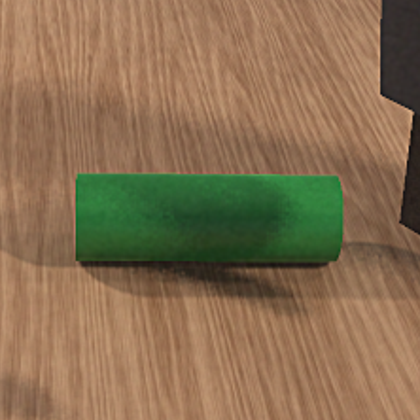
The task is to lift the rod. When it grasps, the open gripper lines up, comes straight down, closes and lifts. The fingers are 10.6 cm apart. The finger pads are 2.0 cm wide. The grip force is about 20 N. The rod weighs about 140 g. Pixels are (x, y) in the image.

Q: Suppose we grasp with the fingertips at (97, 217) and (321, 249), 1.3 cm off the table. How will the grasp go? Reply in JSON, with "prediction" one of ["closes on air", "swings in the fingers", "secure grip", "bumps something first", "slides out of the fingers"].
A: {"prediction": "bumps something first"}
